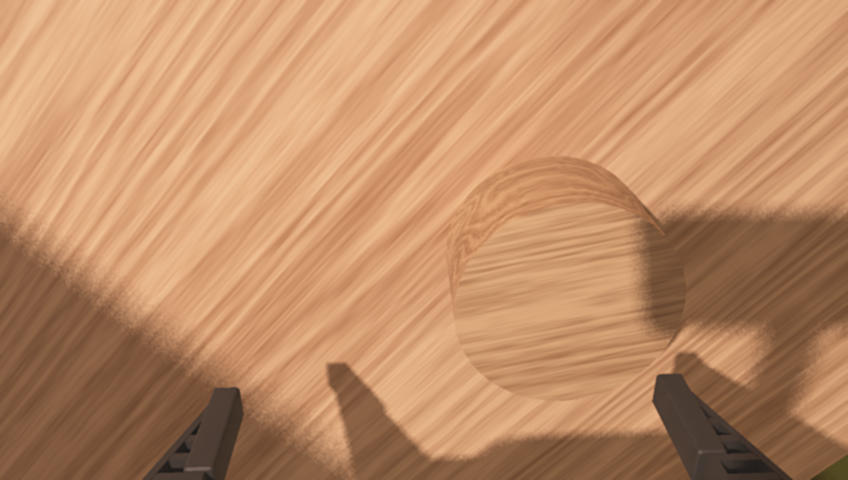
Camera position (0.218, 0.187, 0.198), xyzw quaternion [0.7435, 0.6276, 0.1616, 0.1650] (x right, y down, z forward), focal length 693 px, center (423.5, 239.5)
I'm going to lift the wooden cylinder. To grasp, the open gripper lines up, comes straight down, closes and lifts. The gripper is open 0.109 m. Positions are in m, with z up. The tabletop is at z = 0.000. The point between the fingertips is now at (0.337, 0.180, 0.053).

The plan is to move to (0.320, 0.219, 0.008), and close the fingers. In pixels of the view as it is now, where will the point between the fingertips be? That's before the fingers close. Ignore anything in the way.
(557, 239)

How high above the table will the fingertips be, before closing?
0.008 m

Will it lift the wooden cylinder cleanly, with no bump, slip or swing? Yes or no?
Yes
